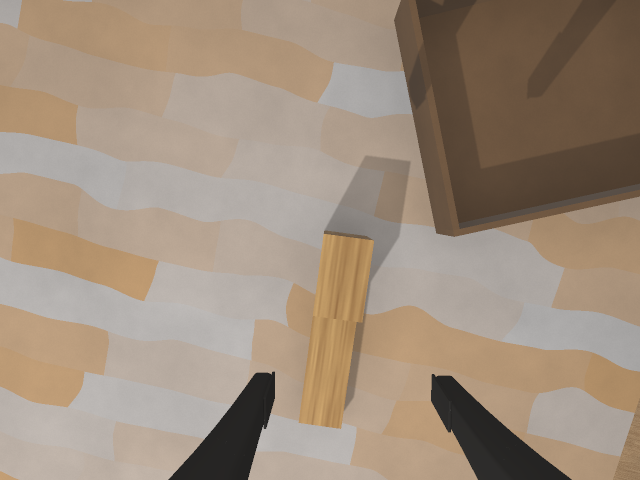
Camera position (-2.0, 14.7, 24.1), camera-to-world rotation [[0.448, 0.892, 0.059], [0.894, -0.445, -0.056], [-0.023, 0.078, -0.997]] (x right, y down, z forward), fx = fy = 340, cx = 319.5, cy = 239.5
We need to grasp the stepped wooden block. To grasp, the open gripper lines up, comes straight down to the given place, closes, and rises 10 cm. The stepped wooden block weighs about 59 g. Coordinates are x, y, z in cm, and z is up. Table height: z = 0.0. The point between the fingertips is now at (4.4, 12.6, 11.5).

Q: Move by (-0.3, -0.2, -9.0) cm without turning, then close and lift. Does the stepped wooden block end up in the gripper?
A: Yes.

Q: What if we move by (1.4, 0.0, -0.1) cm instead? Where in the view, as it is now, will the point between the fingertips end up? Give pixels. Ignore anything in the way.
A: (368, 416)

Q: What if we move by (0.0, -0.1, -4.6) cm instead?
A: (345, 341)
